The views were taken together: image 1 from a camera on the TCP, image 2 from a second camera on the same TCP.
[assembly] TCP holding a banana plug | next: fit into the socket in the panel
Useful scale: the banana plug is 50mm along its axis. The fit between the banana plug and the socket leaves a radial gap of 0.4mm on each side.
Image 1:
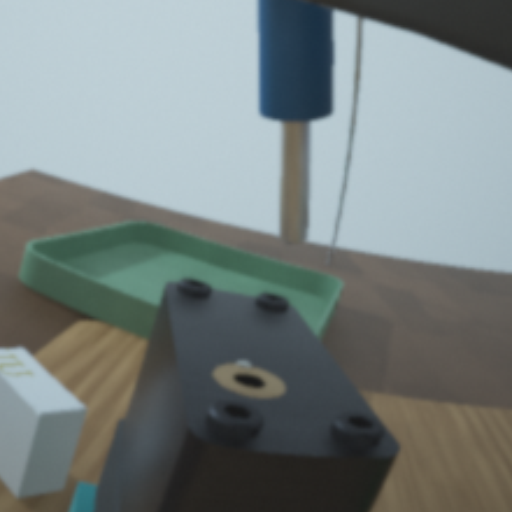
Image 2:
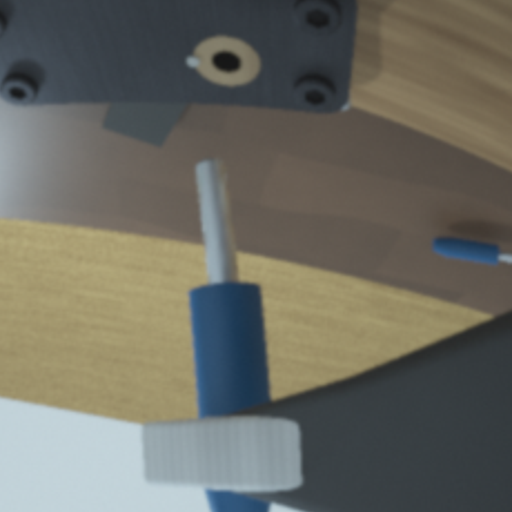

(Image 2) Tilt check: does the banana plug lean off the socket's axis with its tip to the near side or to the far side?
Near side
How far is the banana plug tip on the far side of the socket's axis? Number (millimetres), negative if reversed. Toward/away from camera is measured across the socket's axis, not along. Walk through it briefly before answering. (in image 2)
Image 2: tip at (209, 162), socket at (226, 61)
Image 1: tip at (293, 239), socket at (249, 380)
Let g be the gap along the axis, d the offset away from image 2's camera, and s the offset to the right in image 2
s ≈ 0.0 mm
In image 2 it looks 14.2 mm out along the axis: 0.65 g + 0.76 d = 14.2
In image 1 it looks 19.7 mm out along the axis: 0.91 g - 0.05 d - 0.41 s = 19.7
Solving: g = 21.7 mm, d = 0.2 mm
So: 0.2
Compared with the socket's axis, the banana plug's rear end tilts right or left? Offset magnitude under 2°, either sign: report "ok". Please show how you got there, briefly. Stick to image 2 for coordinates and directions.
Tip at (209, 162)
30 mm back along its center line: (232, 382)
If it were straight, that would be at (171, 366)
The difference has a component of 66.4 px right
At about 8.29 px/mm, that's 66.4 / 8.29 = 8.0 mm
Its rear end leans asin(8.0 / 30) = 15° that way, so its tip points left
So: Right
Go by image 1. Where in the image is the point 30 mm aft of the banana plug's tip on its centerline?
(295, 16)
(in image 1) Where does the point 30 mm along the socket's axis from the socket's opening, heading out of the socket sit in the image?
(310, 180)
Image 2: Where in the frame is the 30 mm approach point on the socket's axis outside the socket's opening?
(201, 210)
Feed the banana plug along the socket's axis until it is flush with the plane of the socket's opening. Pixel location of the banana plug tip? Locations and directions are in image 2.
(226, 62)
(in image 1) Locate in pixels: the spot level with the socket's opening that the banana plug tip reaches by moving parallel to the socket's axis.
(248, 380)
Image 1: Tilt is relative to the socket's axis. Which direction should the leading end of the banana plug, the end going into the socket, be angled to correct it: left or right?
left
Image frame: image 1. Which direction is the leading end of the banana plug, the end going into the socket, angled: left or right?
right
